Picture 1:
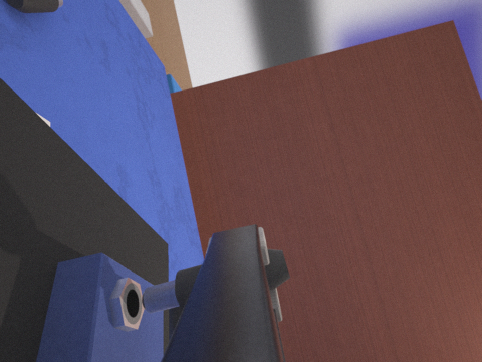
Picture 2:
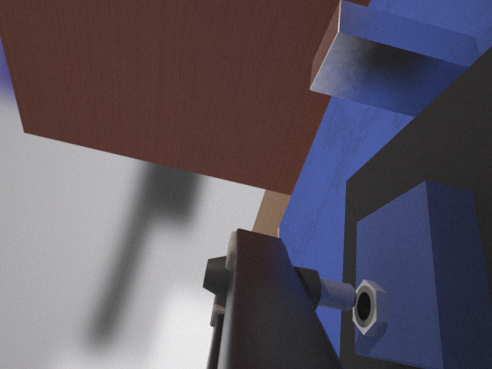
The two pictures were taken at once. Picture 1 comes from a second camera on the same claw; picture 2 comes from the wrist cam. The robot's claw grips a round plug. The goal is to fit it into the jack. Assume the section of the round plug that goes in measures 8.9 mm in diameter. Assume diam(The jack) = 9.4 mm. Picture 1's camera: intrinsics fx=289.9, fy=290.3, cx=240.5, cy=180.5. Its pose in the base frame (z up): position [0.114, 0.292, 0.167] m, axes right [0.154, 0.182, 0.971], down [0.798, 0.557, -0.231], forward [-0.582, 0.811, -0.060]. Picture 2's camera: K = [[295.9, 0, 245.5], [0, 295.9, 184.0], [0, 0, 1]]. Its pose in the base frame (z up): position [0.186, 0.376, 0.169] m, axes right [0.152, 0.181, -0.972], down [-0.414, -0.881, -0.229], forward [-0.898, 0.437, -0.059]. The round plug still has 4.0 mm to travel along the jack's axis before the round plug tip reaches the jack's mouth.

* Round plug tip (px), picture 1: (146,301)
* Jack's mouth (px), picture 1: (133,303)
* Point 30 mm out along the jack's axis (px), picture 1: (215,285)
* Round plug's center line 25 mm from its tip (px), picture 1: (213,283)
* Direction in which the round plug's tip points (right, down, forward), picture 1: [-0.96, 0.28, 0.07]
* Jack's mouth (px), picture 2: (363,306)
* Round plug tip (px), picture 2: (352,297)
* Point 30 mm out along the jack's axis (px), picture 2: (279,287)
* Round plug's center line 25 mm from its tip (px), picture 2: (281,285)
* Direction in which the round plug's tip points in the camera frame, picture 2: [0.98, 0.18, 0.05]
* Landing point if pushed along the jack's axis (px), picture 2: (363,300)
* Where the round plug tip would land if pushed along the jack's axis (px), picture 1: (135,303)
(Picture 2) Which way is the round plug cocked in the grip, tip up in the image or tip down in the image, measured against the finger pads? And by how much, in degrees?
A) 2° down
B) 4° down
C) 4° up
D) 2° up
C
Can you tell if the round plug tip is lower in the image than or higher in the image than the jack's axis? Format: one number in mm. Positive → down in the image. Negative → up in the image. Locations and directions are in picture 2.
-2
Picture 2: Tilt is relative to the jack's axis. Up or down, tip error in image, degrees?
Up 2°
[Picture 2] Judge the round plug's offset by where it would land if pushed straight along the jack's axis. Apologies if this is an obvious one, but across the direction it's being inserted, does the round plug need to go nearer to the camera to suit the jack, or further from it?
nearer
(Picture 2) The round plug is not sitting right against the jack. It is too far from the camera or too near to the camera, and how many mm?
Too far from the camera, by 1 mm.
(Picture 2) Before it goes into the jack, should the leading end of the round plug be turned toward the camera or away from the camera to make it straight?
away
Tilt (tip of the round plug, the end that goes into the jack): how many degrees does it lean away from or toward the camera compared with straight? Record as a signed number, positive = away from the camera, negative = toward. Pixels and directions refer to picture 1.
2°
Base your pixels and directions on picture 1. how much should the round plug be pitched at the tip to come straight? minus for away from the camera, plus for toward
+2°
